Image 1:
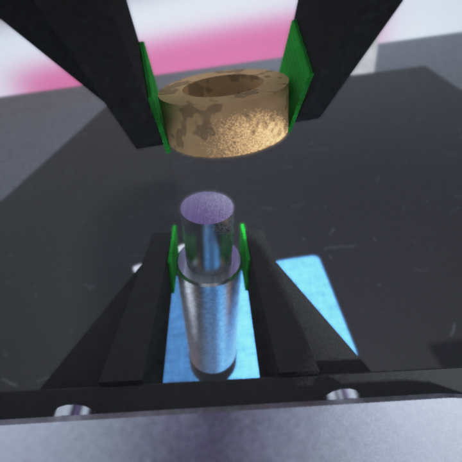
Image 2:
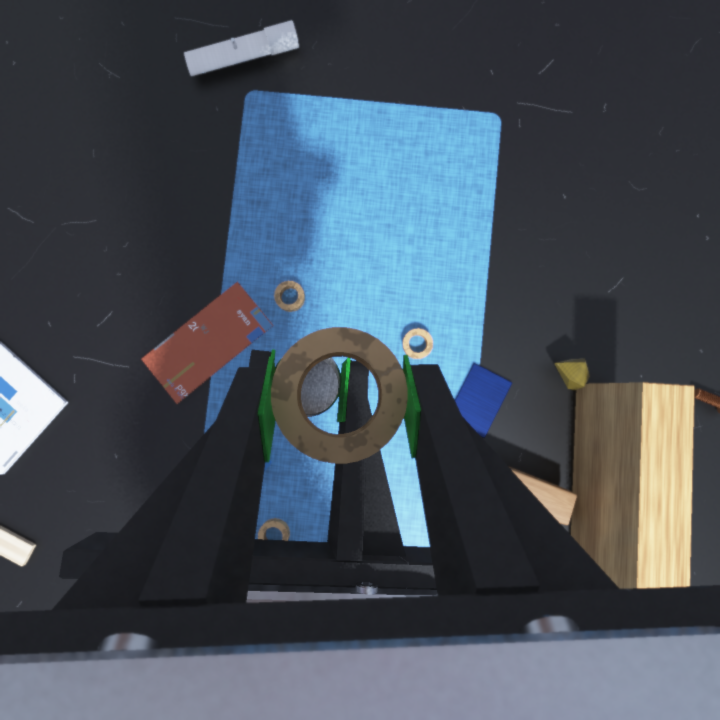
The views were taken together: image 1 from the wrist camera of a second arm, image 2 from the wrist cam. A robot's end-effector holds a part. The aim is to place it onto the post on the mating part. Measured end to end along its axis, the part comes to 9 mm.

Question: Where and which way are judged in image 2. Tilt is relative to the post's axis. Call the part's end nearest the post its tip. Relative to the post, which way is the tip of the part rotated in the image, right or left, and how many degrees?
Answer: Right, 6 degrees
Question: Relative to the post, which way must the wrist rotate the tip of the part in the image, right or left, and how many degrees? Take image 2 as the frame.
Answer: Left, 6 degrees
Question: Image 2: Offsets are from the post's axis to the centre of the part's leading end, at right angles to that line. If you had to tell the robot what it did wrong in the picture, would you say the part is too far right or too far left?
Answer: I'd say it's too far right.
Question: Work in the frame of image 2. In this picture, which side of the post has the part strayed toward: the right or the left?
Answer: It has strayed toward the right.
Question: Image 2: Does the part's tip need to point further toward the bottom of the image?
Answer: No
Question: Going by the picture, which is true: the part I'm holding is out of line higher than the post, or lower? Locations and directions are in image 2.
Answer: lower
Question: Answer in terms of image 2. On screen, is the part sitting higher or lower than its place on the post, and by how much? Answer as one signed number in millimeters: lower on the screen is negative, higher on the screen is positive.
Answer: -1 mm
